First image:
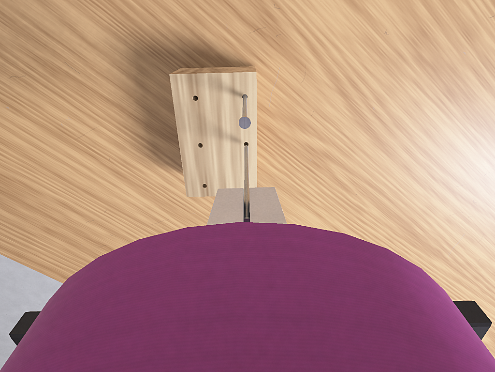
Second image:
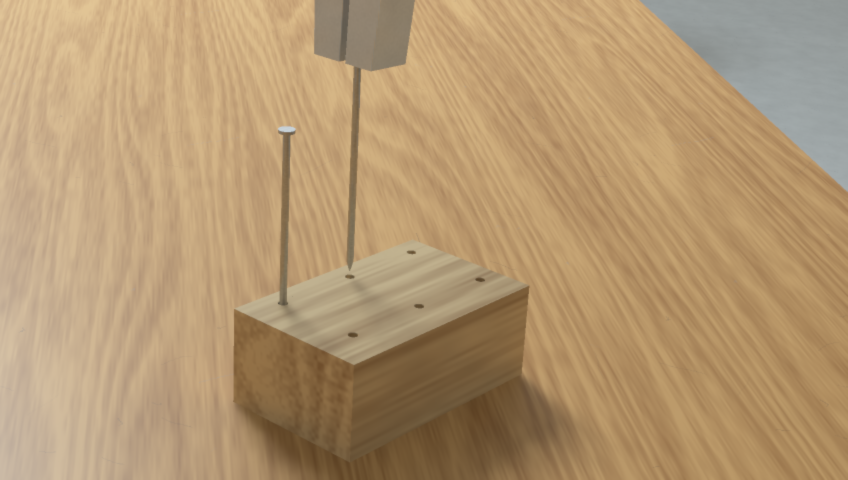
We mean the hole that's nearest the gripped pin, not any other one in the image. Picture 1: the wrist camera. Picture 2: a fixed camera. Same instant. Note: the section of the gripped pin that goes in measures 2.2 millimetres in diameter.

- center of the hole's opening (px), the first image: (246, 144)
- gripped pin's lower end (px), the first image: (246, 145)
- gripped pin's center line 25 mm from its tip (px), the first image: (246, 161)
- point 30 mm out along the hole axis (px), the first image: (246, 164)
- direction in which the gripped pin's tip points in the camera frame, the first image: [0.00, -0.47, 0.88]
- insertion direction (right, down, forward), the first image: [0.00, -0.47, 0.88]
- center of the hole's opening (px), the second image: (349, 276)
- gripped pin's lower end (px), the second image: (349, 270)
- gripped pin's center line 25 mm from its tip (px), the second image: (352, 193)
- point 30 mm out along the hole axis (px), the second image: (353, 183)
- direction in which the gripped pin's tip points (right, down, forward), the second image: [-0.05, 0.92, 0.39]
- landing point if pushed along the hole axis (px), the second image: (349, 276)
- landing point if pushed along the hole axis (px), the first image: (246, 144)
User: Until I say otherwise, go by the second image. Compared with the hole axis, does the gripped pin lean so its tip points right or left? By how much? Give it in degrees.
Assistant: 0.1° right
